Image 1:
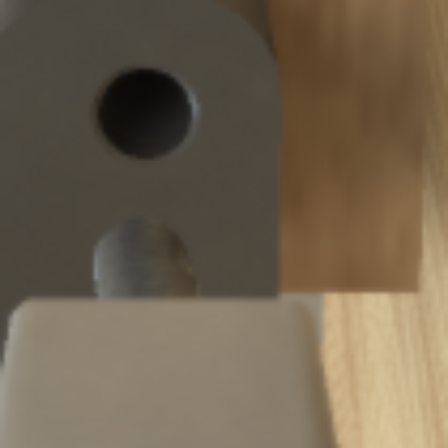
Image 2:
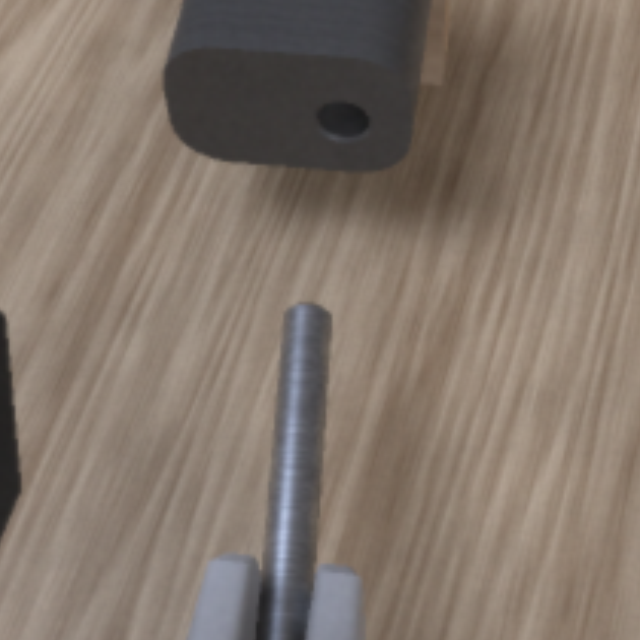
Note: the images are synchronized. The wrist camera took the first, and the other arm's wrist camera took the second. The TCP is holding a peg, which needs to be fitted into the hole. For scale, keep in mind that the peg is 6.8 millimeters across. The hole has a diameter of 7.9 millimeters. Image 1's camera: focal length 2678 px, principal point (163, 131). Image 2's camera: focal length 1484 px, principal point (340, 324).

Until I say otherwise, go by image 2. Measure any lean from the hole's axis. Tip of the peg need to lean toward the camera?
No
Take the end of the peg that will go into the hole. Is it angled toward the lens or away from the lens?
Toward the lens
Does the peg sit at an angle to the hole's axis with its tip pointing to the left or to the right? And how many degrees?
Left, 5 degrees
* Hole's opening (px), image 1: (145, 116)
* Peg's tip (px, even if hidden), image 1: (139, 261)
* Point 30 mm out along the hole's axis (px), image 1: (142, 236)
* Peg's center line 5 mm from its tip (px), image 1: (144, 281)
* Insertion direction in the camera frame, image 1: [0.00, -0.30, 0.95]
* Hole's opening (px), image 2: (342, 122)
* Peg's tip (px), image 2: (308, 312)
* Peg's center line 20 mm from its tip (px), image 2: (298, 443)
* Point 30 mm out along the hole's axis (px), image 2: (314, 282)
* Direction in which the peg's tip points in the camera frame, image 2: [0.06, -0.87, 0.50]
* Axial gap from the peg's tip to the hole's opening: 35.3 mm
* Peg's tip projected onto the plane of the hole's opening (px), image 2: (342, 121)
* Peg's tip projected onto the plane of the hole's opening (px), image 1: (143, 116)
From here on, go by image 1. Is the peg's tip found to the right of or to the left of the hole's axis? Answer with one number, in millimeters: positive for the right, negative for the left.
-0.2
